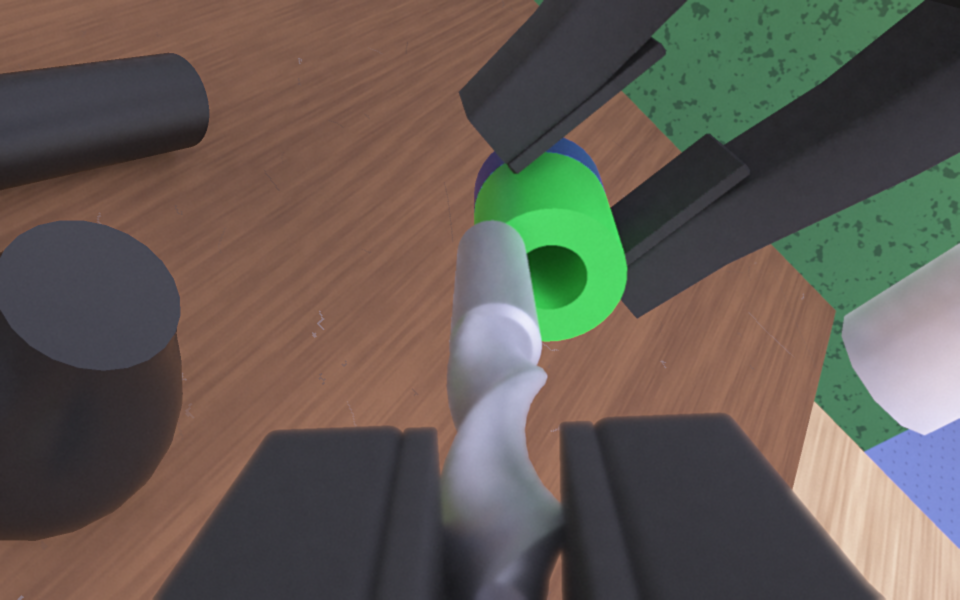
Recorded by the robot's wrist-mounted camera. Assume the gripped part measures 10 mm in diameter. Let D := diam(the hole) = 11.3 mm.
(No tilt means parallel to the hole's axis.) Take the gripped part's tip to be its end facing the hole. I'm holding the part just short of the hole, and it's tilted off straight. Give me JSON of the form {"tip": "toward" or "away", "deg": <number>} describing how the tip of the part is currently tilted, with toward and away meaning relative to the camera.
{"tip": "away", "deg": 12}
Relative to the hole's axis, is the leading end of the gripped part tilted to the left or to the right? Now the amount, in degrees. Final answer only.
left, 1°
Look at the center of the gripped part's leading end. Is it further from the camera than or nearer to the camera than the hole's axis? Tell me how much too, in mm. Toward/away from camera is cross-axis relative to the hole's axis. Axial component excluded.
nearer, 6.1 mm
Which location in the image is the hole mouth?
(550, 277)
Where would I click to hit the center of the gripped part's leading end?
(491, 251)
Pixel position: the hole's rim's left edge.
(513, 281)
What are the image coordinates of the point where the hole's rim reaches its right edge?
(587, 274)
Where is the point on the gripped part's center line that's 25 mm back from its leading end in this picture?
(493, 309)
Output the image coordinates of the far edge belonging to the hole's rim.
(552, 309)
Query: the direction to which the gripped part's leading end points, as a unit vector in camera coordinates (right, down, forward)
[0.00, -0.33, 0.94]
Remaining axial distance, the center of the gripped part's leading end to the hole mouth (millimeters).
1.3 mm
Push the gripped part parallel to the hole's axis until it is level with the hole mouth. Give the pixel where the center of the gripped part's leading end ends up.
(491, 247)
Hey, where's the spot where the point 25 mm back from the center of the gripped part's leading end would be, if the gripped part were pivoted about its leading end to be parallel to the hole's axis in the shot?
(494, 346)
